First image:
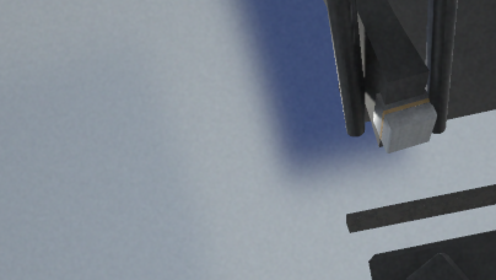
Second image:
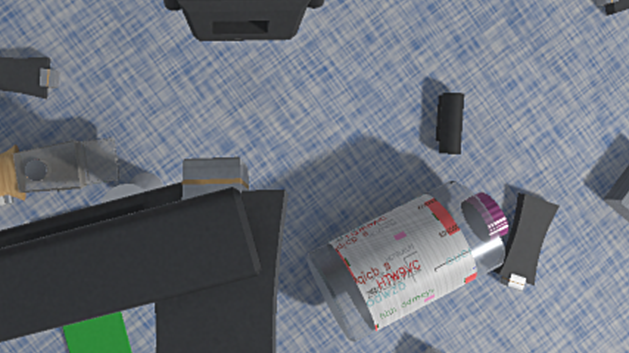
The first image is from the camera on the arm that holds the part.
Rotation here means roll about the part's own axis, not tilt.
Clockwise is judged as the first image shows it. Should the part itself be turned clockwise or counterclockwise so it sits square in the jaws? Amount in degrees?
counterclockwise, 7°
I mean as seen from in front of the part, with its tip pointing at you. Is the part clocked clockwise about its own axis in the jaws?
yes
